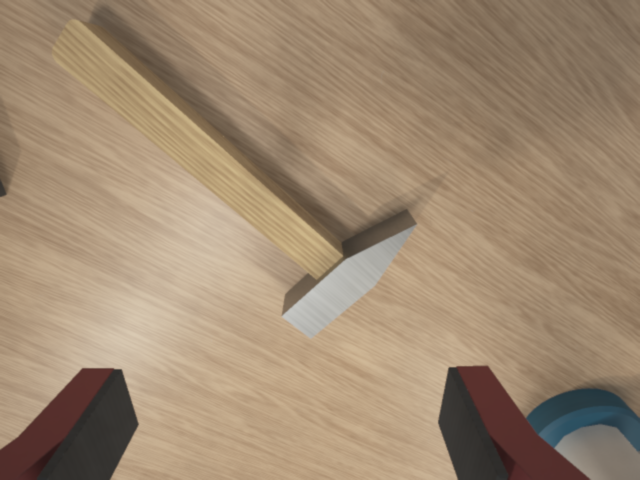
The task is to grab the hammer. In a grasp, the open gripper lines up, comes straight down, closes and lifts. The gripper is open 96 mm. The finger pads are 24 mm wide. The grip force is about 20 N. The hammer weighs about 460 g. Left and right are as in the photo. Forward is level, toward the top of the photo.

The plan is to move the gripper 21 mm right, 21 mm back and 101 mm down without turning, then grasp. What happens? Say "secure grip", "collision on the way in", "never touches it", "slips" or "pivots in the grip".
never touches it

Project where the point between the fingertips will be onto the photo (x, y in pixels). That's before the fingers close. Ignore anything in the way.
(336, 283)

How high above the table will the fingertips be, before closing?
30 mm

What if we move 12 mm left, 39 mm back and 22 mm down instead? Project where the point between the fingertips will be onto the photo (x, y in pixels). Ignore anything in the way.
(266, 422)

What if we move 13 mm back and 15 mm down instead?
(291, 389)

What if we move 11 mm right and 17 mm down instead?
(322, 356)

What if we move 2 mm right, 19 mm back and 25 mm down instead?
(298, 378)

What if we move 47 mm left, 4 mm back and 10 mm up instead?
(121, 435)

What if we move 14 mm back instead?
(288, 428)

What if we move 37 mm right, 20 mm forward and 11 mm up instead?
(424, 376)

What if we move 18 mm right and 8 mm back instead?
(344, 413)
